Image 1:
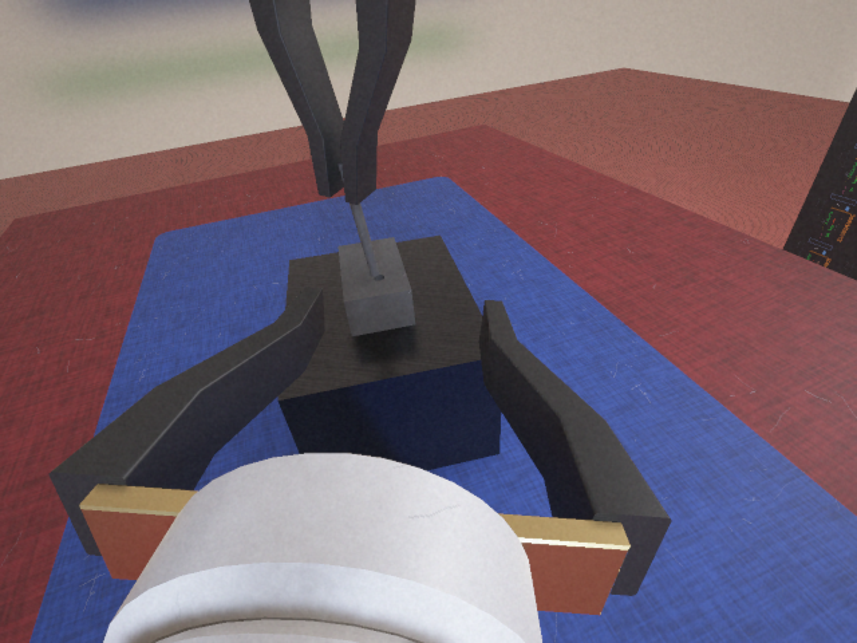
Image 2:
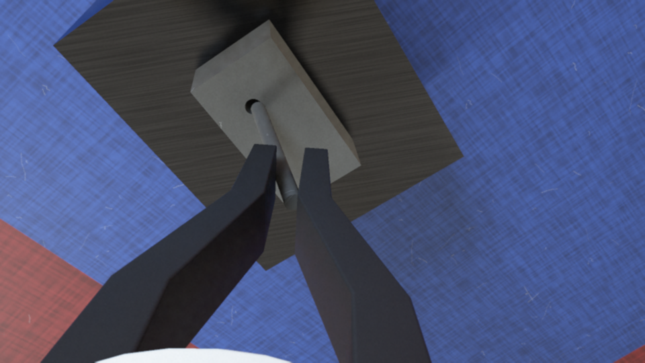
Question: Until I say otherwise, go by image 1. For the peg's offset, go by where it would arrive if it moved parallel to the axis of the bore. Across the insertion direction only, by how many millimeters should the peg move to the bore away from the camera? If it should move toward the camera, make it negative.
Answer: -1.0 mm
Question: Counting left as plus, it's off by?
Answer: 1.6 mm
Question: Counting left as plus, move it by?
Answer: -1.6 mm
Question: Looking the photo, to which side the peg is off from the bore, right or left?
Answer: Left
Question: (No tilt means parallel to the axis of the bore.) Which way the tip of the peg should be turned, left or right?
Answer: It should be turned to the left.
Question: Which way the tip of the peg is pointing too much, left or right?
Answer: It points too much to the right.
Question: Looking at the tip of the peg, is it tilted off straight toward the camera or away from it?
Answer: Toward
